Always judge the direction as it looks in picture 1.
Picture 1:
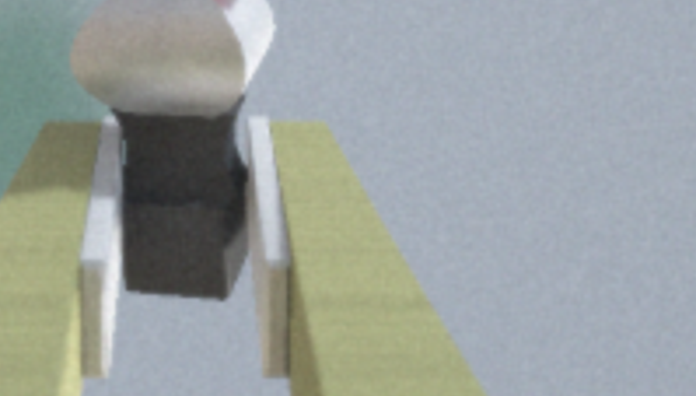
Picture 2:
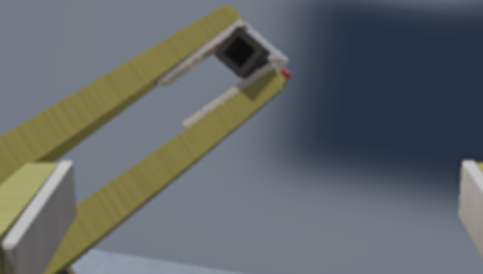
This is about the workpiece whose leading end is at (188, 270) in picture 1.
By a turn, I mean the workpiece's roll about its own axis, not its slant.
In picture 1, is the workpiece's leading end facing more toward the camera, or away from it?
away

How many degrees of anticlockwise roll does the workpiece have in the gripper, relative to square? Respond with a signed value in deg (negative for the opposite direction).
-15
